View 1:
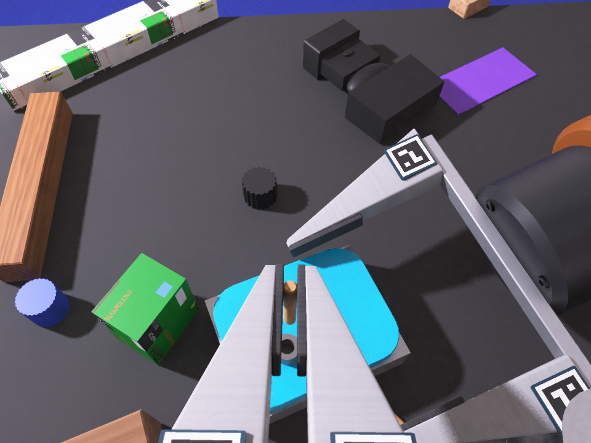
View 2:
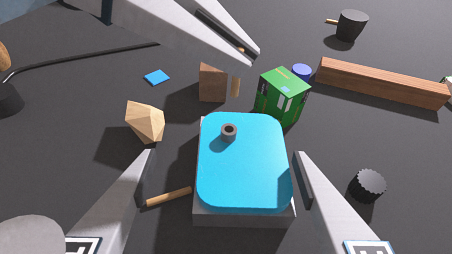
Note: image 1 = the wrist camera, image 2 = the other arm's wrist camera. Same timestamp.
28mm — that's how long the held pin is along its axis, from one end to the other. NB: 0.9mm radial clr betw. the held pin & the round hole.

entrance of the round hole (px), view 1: (287, 346)
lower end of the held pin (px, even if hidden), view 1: (289, 319)
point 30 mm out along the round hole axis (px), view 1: (287, 319)
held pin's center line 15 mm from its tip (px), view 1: (290, 302)
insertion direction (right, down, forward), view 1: [-0.01, 0.52, 0.86]
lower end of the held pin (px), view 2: (233, 95)
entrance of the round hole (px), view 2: (229, 129)
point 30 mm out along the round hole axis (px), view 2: (233, 91)
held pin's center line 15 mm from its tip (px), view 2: (236, 72)
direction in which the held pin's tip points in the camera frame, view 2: [-0.07, 0.67, 0.74]
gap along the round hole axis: 28 mm
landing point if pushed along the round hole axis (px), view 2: (229, 130)
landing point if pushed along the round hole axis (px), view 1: (289, 344)
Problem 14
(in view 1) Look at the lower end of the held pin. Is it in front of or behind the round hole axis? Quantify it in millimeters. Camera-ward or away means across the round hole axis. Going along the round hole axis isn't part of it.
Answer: behind, 1 mm
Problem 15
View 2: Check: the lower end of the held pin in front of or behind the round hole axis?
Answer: in front
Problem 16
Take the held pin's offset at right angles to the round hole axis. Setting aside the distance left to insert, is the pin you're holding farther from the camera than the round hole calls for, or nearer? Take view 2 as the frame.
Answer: Nearer
